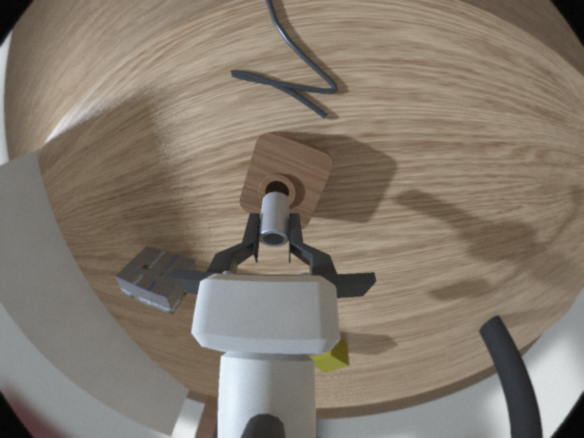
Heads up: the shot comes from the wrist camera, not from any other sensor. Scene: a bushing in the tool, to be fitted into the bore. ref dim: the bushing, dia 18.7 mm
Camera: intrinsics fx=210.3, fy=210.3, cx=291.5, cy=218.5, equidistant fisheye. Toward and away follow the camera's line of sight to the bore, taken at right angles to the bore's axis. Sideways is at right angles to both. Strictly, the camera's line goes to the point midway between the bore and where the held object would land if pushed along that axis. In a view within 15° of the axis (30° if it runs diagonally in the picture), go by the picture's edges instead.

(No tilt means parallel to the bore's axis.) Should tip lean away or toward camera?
away
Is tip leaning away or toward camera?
toward
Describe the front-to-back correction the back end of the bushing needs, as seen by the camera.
Leaning toward the camera
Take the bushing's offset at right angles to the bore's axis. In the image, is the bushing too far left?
No
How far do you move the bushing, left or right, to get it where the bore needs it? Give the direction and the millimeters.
2.3 mm left
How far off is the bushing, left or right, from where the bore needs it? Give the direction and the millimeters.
2.3 mm right
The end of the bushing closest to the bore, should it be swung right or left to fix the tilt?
It should be swung right.
